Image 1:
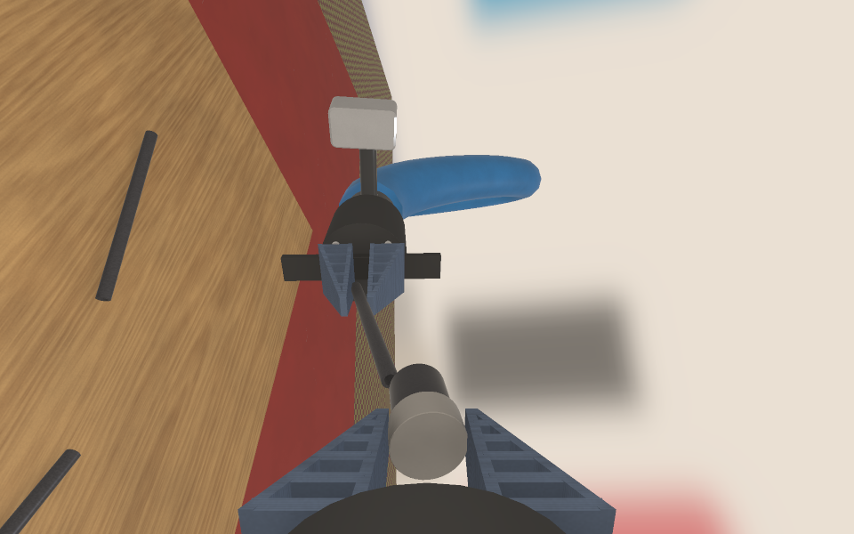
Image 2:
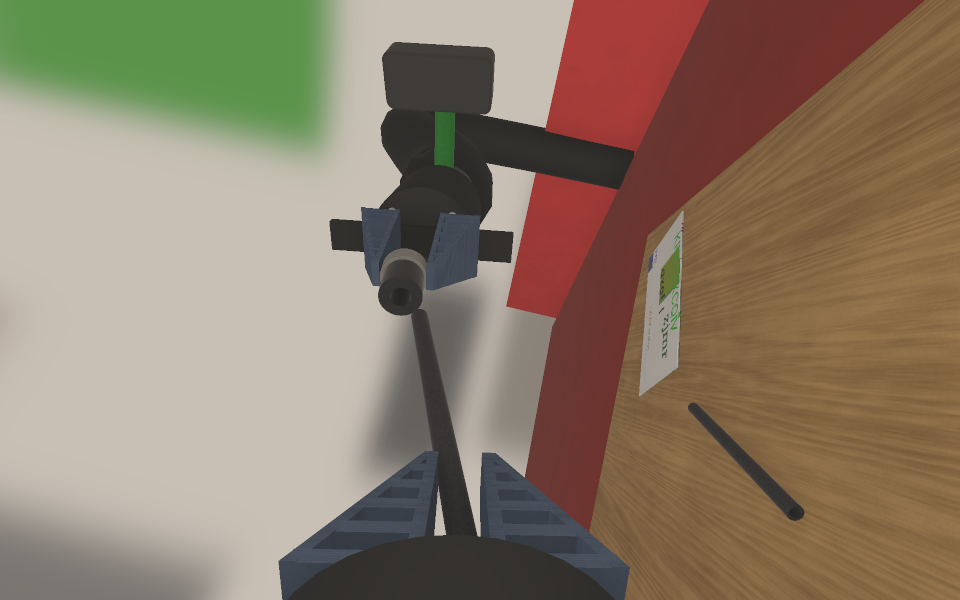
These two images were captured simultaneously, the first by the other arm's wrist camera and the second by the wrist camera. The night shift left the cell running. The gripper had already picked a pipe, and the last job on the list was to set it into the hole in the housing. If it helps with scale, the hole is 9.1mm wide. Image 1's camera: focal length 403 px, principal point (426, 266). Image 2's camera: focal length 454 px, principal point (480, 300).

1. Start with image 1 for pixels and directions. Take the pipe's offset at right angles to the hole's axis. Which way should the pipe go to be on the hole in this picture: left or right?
right
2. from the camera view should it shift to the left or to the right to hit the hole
to the right
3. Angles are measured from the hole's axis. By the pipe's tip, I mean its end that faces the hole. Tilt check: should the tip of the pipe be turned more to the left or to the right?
left
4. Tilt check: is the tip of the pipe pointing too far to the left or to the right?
right
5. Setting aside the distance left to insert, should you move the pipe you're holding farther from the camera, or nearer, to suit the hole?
Nearer
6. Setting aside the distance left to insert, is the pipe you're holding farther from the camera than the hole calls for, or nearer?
Farther
